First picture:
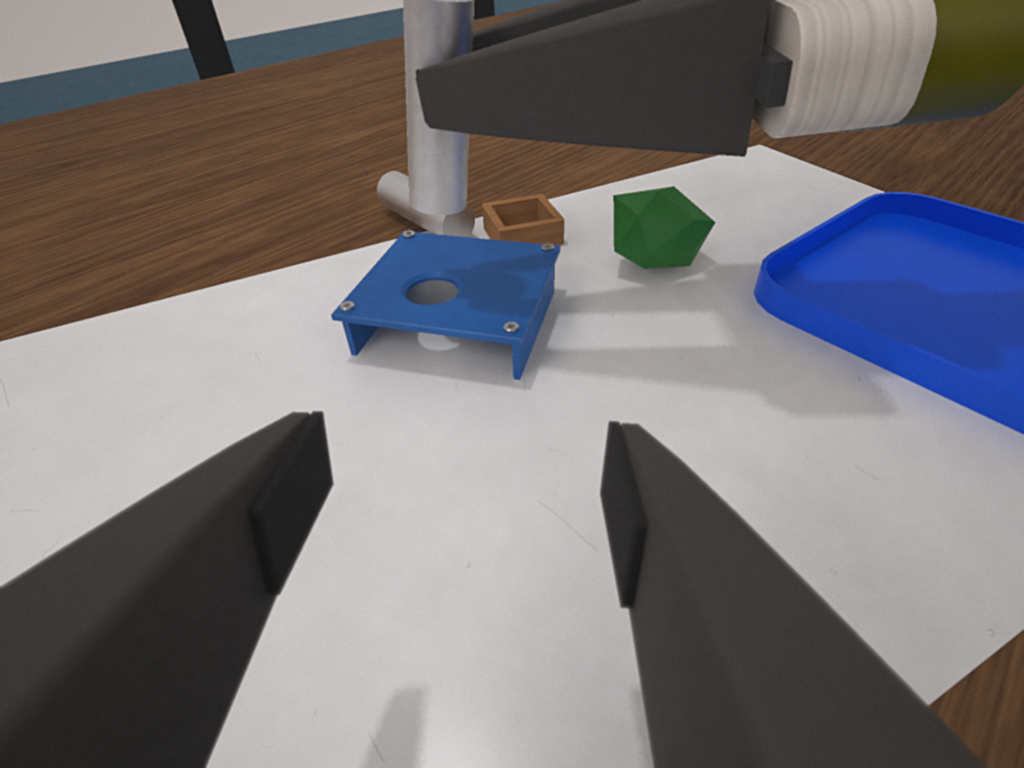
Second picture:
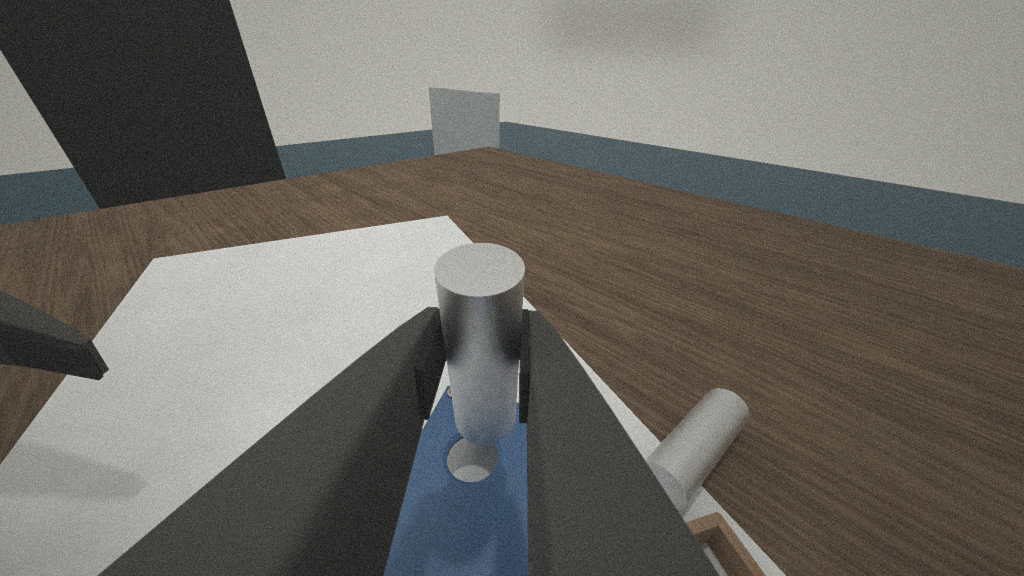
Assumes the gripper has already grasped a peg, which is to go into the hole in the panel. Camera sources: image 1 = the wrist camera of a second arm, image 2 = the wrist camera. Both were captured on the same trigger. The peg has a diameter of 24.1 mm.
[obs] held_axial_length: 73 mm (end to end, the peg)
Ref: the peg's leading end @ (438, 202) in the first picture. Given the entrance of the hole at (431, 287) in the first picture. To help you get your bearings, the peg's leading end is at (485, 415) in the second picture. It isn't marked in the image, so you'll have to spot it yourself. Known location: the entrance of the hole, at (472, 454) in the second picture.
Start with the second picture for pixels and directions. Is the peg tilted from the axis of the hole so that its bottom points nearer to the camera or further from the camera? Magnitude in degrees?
7° further
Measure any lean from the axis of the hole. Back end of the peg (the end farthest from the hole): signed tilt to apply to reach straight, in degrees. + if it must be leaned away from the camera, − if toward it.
7°
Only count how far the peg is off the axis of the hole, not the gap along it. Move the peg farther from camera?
Yes
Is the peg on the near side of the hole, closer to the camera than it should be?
Yes
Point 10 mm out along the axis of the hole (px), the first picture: (428, 268)
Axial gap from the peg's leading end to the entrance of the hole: 37.1 mm
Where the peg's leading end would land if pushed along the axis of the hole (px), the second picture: (486, 468)
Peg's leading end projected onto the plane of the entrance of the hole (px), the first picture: (447, 279)
